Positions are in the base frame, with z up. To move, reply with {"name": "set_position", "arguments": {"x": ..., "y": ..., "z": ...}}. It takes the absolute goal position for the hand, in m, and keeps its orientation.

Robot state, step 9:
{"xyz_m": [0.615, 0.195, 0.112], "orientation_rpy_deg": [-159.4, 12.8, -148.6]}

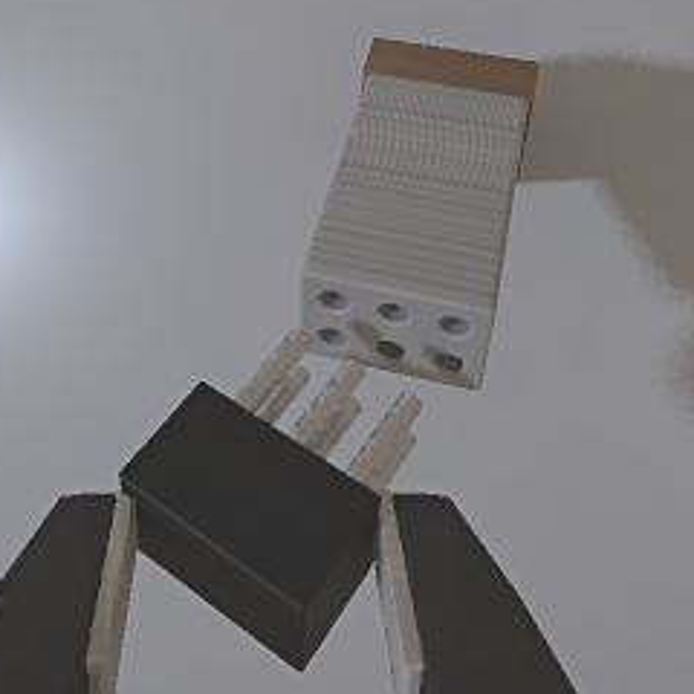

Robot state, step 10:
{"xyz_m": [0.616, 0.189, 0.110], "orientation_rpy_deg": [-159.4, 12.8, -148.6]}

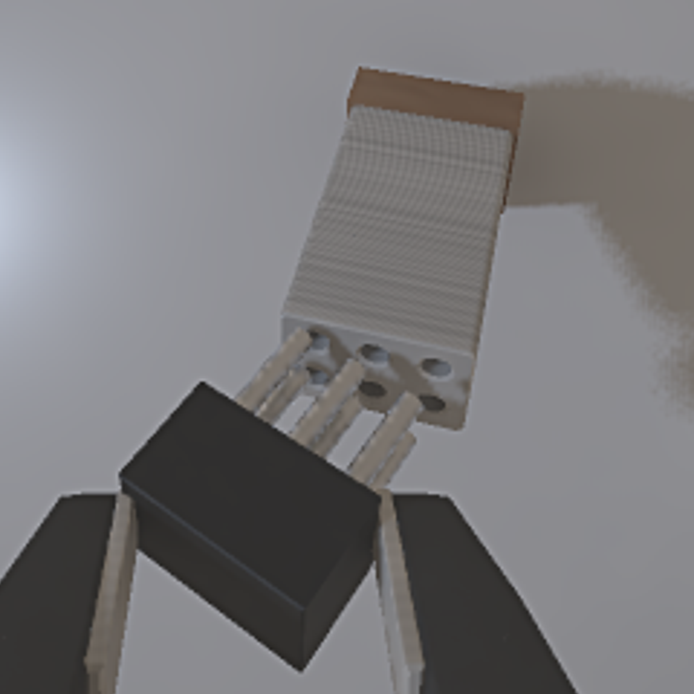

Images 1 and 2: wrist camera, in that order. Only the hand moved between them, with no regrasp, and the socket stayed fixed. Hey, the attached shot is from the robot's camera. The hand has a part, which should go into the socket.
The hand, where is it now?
[0.616, 0.189, 0.110]
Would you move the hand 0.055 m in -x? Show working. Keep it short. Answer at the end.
Now at [0.616, 0.189, 0.110]
Move by [-0.055, 0.000, 0.000]
x: 0.616 - 0.055 = 0.561
y: 0.189 + 0.000 = 0.189
z: 0.110 + 0.000 = 0.110
Answer: {"name": "set_position", "arguments": {"x": 0.561, "y": 0.189, "z": 0.110}}
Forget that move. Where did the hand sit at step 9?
[0.615, 0.195, 0.112]
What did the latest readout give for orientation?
[-159.4, 12.8, -148.6]
